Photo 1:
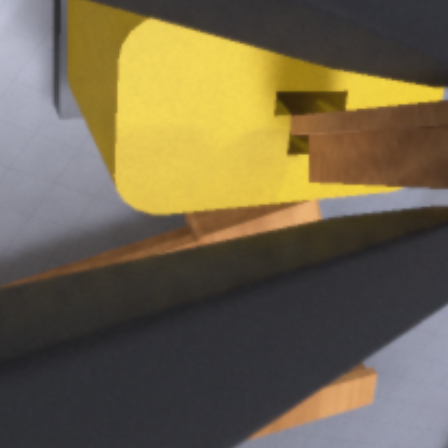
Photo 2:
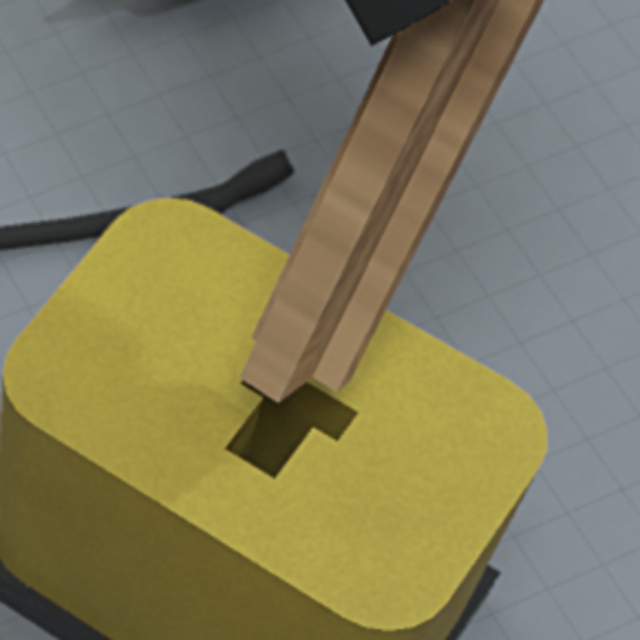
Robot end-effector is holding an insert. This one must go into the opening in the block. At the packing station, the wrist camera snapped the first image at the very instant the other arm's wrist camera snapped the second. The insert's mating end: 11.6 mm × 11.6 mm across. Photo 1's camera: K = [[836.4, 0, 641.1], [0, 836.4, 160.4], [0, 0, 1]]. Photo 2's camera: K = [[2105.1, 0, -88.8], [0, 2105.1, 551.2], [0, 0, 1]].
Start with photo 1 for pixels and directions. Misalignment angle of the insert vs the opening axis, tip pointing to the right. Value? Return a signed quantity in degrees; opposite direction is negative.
-18

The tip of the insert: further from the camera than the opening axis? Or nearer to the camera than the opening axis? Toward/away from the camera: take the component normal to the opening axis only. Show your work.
Photo 1: tip at (323, 149), opening at (309, 123)
Photo 2: tip at (283, 372), opening at (280, 423)
Let g be the gap along the axis, d the offset away from photo 1's camera, and s the offset to the right in photo 1
s ≈ -1.1 mm
In photo 1 it looks 5.2 mm out along the axis: 0.56 g + 0.83 d = 5.2
In photo 2 it looks 5.5 mm out along the axis: 0.52 g - 0.79 d + 0.32 s = 5.5
Solving: g = 10.3 mm, d = -0.7 mm
So: Nearer

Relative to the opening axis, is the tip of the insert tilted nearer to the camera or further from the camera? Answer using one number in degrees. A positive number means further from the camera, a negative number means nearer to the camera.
+22

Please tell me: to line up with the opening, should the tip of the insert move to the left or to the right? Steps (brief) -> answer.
Tip at (323, 149), opening at (309, 123)
Gap along the axis ≈ 10.3 mm
Pushed straight in, it lands at (302, 124)
Its miss has a component of 6.1 px to the left
Scale that way ≈ 5.55 px/mm
Offset = 6.1 / 5.55 = 1.1 mm
So: Right

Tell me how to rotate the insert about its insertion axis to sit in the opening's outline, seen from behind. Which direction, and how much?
Counterclockwise, 4 degrees

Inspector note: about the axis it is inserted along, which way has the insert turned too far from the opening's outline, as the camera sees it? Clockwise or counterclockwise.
clockwise
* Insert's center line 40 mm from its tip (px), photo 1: (433, 147)
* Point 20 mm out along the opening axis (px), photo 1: (352, 174)
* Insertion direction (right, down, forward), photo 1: [-0.62, -0.47, 0.63]
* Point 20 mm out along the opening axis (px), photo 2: (307, 329)
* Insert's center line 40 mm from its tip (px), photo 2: (436, 56)
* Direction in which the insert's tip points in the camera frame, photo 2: [-0.27, 0.73, 0.62]
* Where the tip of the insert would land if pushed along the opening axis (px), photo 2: (269, 418)
